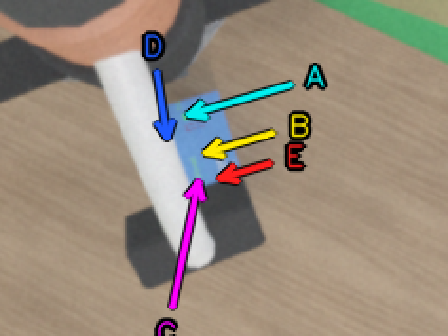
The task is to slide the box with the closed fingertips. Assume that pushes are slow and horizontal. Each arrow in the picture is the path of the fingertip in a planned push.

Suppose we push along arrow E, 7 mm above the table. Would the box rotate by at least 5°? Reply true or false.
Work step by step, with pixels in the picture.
The push goes from [270, 163] to [220, 178].
In the picture, it goes mostly left.
The center of mass is at [204, 153].
The push's line passes below the center of mass.
Pushing left, below the center of mass, turns it clockwise.
Answer: true
